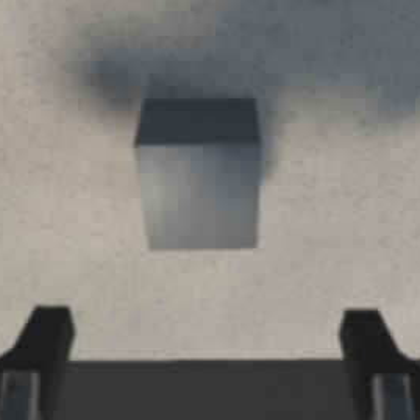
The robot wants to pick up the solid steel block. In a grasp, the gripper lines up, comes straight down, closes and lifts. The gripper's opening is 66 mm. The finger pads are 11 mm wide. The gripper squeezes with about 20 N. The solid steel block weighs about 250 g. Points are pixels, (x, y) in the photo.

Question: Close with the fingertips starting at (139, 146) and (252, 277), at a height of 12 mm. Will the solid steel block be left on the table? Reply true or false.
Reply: true
